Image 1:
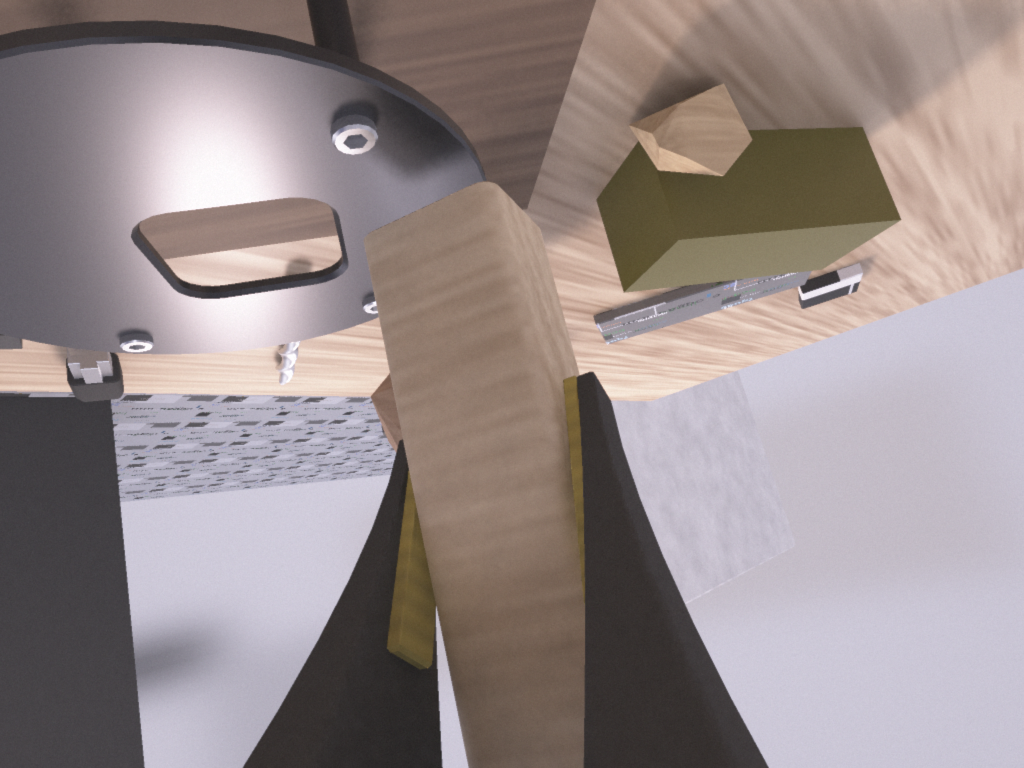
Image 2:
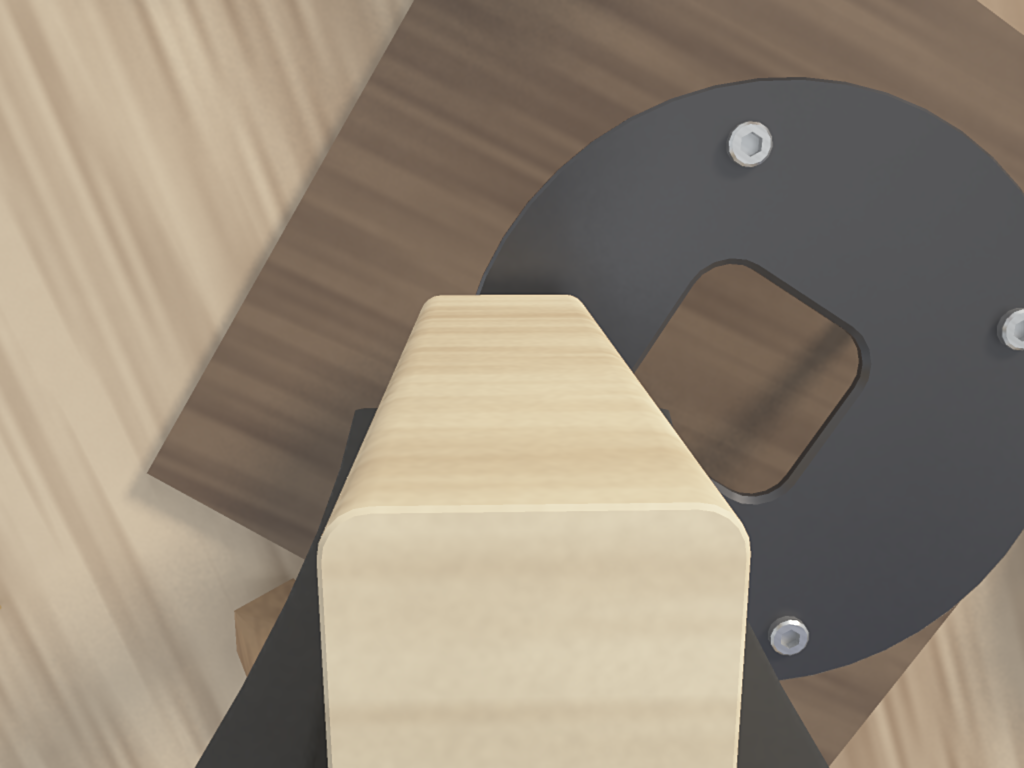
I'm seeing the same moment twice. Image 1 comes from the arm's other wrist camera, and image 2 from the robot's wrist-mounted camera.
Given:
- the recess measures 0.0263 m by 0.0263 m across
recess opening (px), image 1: (252, 254)
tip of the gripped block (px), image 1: (456, 234)
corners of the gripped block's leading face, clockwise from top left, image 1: (355, 237), (489, 175), (545, 232), (431, 280)
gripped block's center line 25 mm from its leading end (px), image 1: (497, 407)
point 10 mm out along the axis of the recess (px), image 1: (261, 314)
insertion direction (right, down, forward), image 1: [-0.23, -0.95, 0.23]
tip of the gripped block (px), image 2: (503, 375)
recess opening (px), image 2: (744, 385)
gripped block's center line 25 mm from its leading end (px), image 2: (509, 435)
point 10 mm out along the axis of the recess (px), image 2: (767, 404)
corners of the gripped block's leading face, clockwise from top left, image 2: (419, 295), (586, 294), (583, 452), (423, 454)
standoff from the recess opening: 9 mm
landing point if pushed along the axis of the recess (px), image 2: (502, 360)
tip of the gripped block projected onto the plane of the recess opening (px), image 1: (442, 178)

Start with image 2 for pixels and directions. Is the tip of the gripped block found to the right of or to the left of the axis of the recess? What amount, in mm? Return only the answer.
32 mm left

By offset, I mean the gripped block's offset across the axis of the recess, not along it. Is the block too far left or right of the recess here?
left

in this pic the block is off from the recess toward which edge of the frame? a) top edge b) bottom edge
a

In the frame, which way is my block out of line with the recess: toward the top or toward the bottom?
top

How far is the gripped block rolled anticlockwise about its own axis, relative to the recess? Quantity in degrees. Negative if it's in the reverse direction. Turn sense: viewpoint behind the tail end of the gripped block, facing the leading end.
32

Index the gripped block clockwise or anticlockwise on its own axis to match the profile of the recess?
clockwise

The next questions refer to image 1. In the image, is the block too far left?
No

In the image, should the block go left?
Yes
